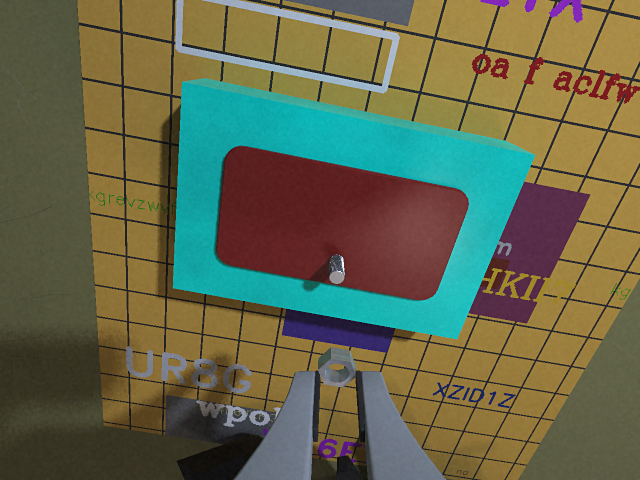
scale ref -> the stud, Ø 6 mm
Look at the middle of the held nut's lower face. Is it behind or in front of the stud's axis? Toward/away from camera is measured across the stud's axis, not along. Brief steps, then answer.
Leading end at (337, 360), stud at (336, 277)
Gap along the axis ≈ 38.6 mm
Pushed straight on, it lands at (336, 290)
Its miss has a component of 13.1 px away from the viewer
Scale that way ≈ 2.28 px/mm
Offset = 13.1 / 2.28 = 5.7 mm
Answer: Behind
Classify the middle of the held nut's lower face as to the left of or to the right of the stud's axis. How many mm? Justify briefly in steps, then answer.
Leading end at (337, 360), stud at (336, 277)
Gap along the axis ≈ 38.6 mm
Pushed straight on, it lands at (336, 290)
Its miss has a component of 0.8 px to the left
Scale that way ≈ 2.65 px/mm
Offset = 0.8 / 2.65 = 0.3 mm
Answer: Left, 0.3 mm
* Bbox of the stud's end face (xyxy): [329, 270, 344, 284]
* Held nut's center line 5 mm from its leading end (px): (337, 373)
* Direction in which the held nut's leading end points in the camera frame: [0.03, -0.42, 0.91]
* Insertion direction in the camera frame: [0.03, -0.42, 0.91]
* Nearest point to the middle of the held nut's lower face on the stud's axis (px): (337, 345)
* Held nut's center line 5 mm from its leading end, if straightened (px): (337, 373)
